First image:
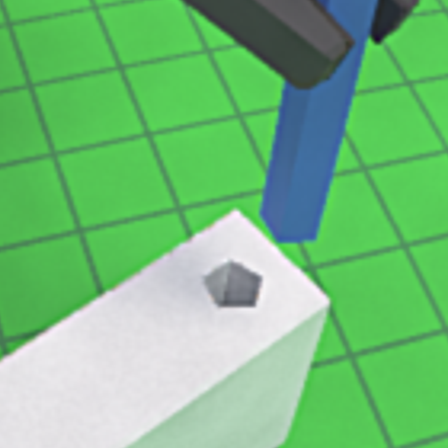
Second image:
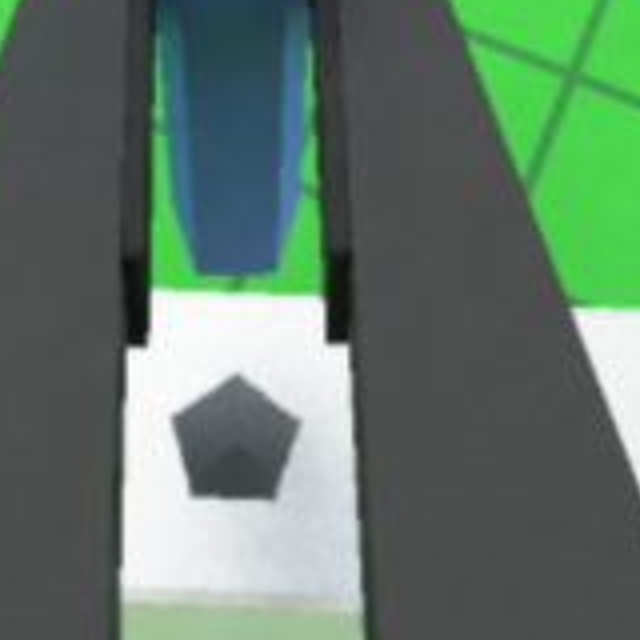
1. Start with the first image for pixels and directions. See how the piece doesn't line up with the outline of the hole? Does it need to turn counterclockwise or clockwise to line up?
clockwise

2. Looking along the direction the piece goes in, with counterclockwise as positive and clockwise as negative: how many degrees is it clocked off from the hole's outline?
3°

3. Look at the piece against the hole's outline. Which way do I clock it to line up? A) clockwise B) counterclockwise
A

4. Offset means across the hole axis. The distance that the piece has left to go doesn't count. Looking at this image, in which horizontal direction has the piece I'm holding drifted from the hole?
To the right.

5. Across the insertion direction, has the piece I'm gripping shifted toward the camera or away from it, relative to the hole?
It has shifted toward the camera.

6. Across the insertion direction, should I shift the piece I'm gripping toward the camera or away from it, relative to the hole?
I should shift it away from the camera.

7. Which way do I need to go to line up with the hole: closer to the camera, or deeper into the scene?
Deeper into the scene.
